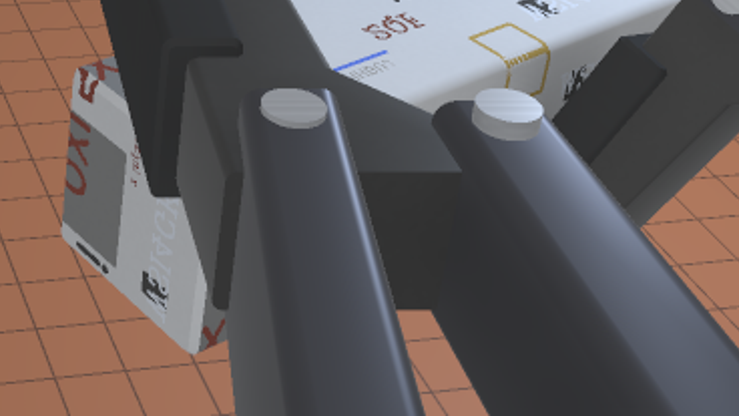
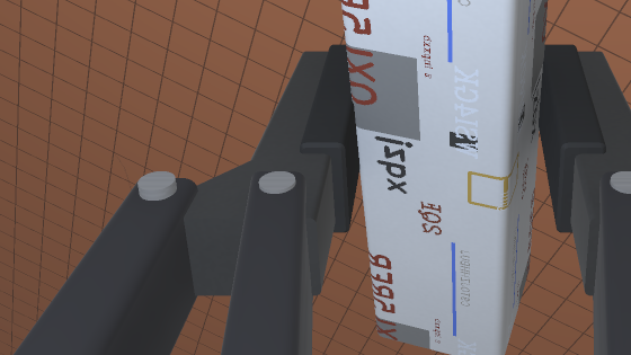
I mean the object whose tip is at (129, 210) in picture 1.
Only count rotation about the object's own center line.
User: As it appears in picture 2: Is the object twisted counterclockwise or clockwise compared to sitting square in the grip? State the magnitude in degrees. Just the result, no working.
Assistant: 17 degrees clockwise

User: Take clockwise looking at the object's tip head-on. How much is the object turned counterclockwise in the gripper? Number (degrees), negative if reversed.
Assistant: 17

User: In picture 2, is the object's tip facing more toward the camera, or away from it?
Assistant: away

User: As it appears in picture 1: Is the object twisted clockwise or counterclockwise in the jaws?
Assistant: counterclockwise
